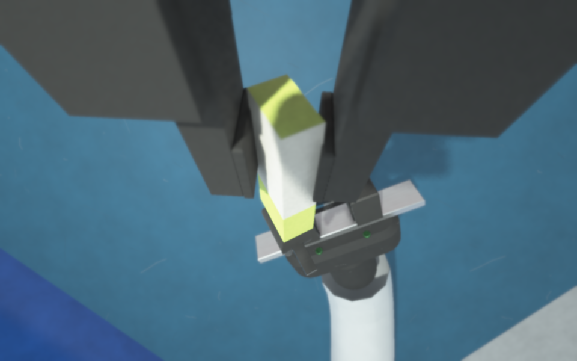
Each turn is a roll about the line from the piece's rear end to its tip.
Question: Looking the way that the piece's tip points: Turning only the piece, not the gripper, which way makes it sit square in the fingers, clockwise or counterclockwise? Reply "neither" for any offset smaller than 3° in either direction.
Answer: Clockwise
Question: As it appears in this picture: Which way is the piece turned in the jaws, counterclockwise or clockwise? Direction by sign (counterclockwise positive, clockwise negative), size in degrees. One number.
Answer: 31
